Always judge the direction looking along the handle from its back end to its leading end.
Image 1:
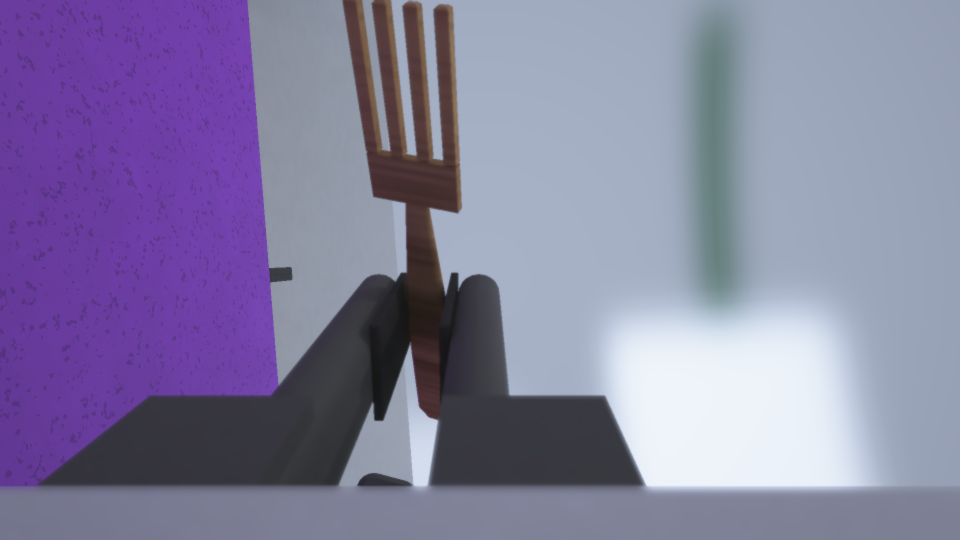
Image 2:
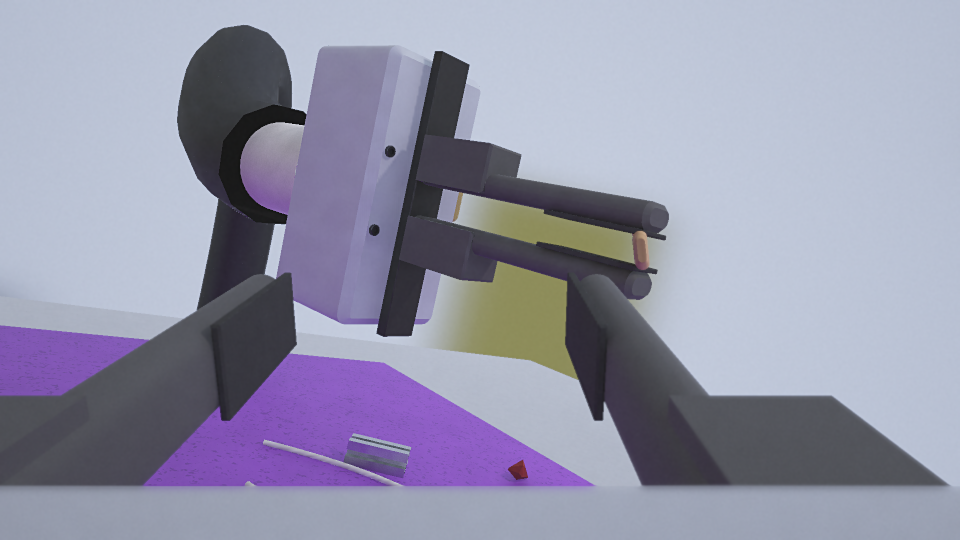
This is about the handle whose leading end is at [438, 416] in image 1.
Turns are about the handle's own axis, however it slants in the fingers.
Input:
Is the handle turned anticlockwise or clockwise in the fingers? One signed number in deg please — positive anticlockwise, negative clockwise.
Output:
-20
